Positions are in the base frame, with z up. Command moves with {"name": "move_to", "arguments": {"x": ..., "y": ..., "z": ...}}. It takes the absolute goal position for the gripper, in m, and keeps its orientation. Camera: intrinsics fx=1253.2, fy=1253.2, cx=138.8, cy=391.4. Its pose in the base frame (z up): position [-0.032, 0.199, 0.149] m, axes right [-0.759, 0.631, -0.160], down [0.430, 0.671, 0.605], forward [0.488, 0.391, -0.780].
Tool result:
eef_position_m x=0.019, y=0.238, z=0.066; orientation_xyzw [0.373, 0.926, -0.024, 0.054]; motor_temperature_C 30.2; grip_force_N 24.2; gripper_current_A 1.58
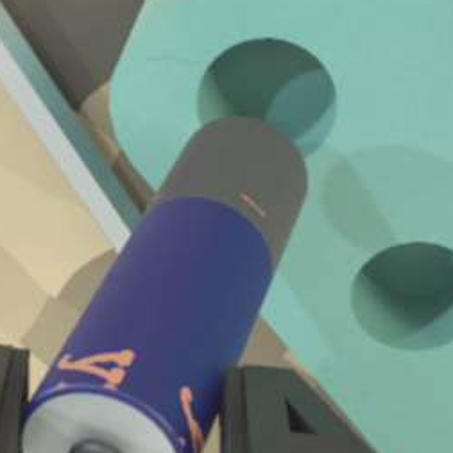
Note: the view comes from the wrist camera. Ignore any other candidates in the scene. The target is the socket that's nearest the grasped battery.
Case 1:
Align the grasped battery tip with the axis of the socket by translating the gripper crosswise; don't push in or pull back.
{"name": "move_to", "arguments": {"x": 0.015, "y": 0.236, "z": 0.066}}
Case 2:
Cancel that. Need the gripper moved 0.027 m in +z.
{"name": "move_to", "arguments": {"x": 0.019, "y": 0.238, "z": 0.093}}
